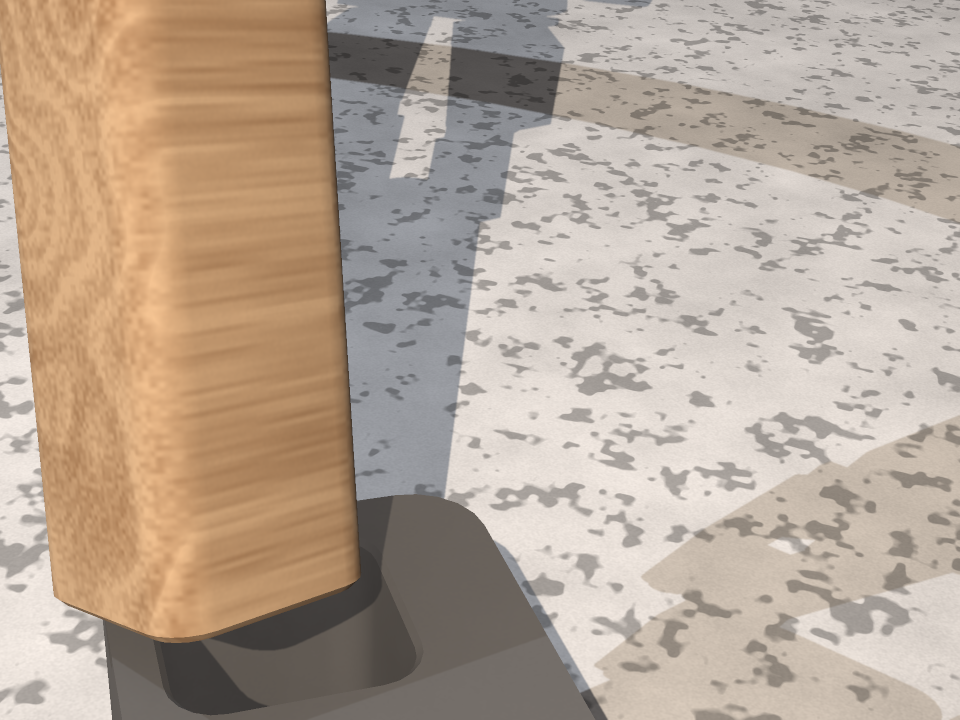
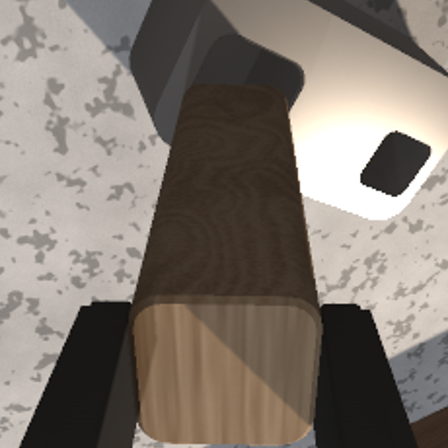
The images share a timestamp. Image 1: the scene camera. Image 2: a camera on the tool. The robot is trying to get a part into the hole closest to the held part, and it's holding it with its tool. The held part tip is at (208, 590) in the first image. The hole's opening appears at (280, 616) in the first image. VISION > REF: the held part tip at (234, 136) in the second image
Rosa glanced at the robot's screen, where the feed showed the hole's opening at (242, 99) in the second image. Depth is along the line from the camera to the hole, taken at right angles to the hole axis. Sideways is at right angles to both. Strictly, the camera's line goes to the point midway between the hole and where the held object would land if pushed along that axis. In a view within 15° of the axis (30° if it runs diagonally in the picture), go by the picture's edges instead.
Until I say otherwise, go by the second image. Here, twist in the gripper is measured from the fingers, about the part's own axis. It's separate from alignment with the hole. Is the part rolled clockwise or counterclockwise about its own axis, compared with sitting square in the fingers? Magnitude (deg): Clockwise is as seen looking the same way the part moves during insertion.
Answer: 0°
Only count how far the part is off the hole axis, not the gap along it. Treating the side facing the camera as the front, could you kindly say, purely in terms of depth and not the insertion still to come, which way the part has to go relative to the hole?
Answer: Toward the front
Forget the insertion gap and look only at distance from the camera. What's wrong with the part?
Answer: Too far from the camera.
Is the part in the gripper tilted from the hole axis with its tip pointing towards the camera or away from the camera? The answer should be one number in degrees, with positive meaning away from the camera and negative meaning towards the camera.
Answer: 17
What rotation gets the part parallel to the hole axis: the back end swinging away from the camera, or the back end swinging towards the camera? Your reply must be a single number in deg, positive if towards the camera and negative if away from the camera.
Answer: -17
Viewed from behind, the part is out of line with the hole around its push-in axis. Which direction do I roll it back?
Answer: Clockwise
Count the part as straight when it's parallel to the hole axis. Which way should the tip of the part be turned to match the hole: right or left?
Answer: Left
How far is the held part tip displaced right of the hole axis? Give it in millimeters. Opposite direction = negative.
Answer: -8.8
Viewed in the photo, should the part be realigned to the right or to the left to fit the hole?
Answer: Right
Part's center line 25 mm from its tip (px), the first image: (195, 426)
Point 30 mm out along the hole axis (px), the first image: (276, 451)
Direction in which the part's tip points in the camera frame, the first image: [0.05, 0.98, 0.17]
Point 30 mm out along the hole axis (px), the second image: (268, 141)
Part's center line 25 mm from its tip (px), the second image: (233, 161)
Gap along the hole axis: 7.4 mm
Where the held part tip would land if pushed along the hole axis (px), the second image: (228, 126)
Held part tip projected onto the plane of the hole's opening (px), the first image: (210, 629)
